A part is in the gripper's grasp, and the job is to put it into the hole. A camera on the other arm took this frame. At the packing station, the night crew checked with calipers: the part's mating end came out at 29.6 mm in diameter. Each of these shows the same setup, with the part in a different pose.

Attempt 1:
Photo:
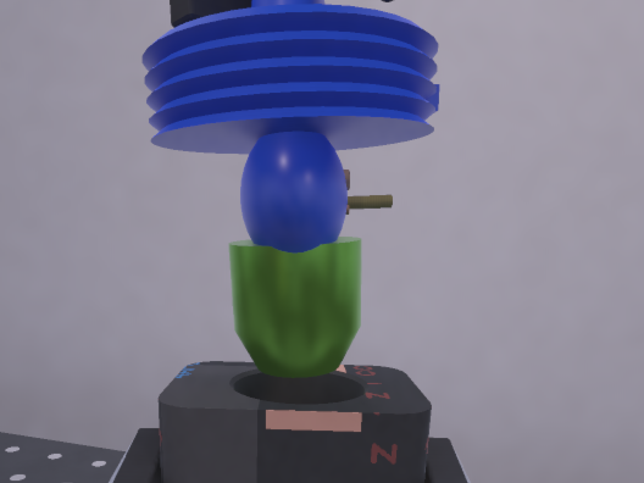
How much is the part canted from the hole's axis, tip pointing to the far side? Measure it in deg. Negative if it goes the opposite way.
+4

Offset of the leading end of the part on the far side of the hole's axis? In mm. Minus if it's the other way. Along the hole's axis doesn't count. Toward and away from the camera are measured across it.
-7.3
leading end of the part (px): (298, 364)
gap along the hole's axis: 6.6 mm

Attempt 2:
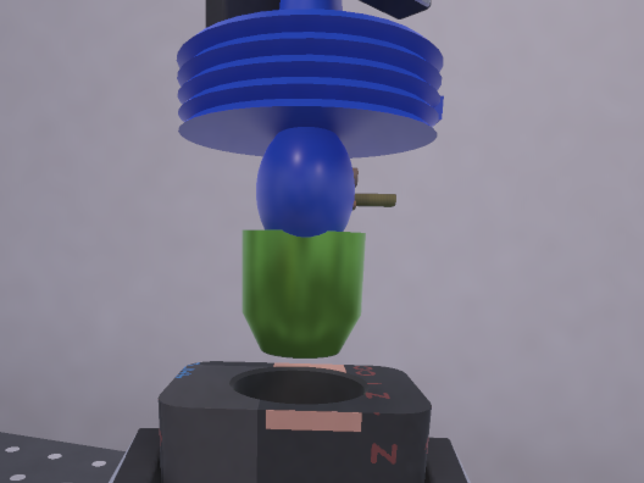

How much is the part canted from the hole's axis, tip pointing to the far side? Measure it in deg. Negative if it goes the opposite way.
0

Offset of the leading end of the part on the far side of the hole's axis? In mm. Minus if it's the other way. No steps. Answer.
0.0
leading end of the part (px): (300, 349)
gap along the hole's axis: 8.7 mm

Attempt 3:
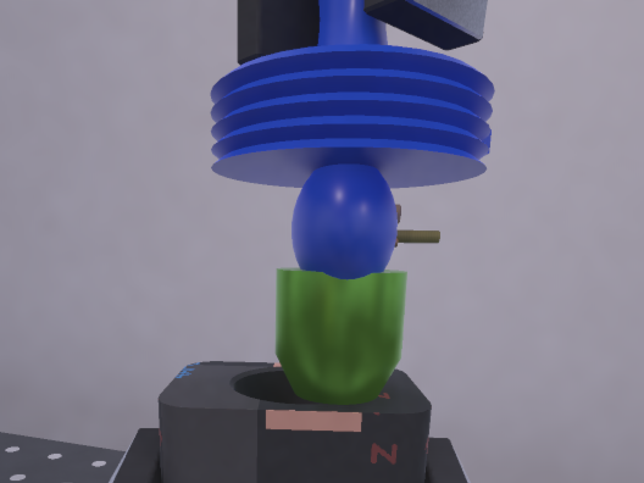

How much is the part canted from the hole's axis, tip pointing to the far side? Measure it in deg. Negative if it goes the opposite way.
-1

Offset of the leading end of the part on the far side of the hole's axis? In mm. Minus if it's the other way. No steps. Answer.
-8.4
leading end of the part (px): (335, 392)
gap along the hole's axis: 0.3 mm

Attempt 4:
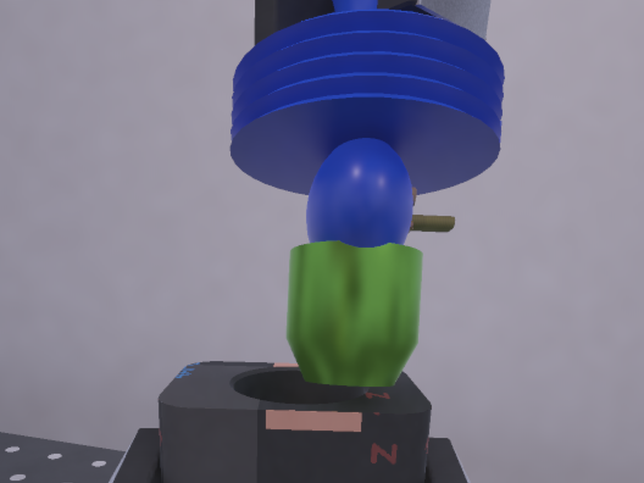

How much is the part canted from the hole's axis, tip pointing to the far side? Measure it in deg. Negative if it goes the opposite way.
-12

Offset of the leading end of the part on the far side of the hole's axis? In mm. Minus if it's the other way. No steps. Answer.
-14.0
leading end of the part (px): (348, 382)
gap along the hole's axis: 4.4 mm

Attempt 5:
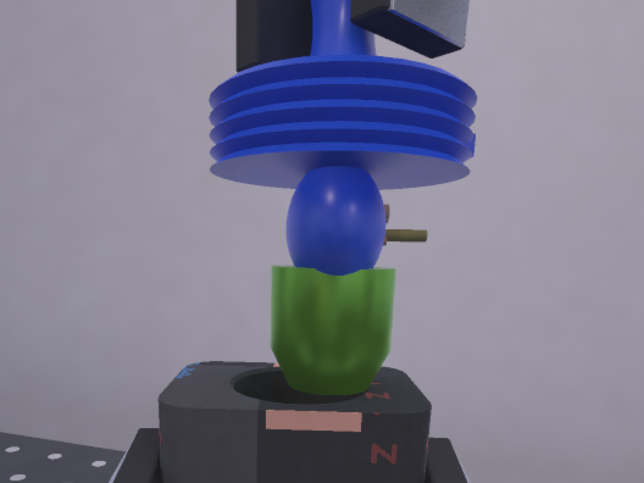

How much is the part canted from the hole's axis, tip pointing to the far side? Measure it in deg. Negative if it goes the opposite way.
-1

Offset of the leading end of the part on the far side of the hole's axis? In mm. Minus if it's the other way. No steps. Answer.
-2.8
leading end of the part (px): (328, 384)
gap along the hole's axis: 0.6 mm

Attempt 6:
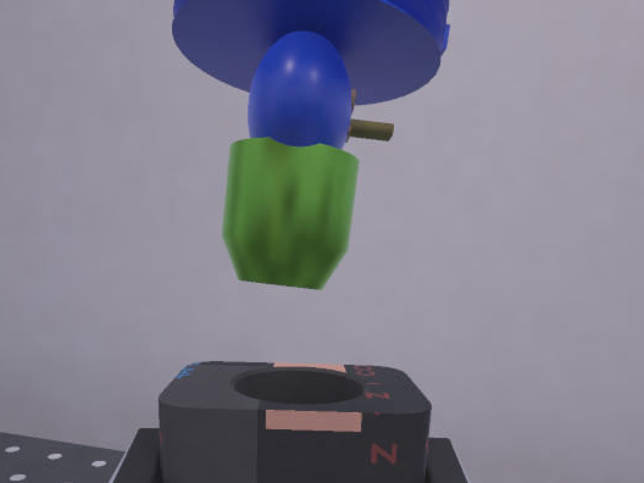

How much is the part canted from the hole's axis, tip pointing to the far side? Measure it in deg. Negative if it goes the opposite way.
-4

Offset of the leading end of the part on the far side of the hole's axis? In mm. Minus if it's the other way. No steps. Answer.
-4.7
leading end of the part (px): (280, 285)
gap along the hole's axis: 25.2 mm

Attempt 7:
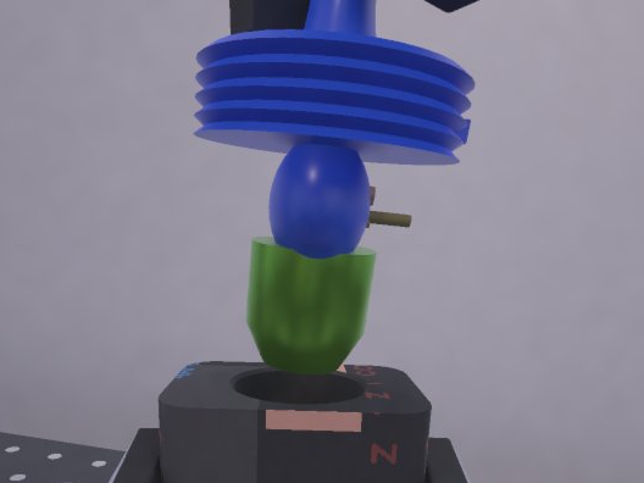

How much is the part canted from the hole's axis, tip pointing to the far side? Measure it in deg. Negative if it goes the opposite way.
+5

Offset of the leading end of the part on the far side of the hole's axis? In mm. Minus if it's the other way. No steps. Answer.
-0.1
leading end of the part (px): (300, 360)
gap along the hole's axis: 5.9 mm

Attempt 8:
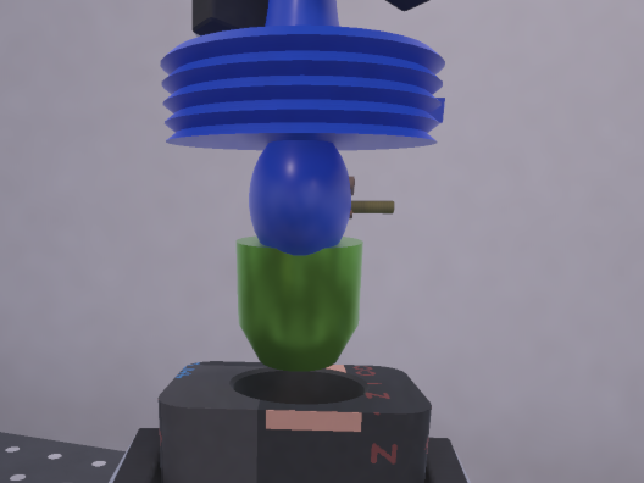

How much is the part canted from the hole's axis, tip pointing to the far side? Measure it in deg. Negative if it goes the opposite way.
+7

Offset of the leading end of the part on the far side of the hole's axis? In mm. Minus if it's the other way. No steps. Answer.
-0.5
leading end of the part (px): (297, 357)
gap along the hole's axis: 6.8 mm
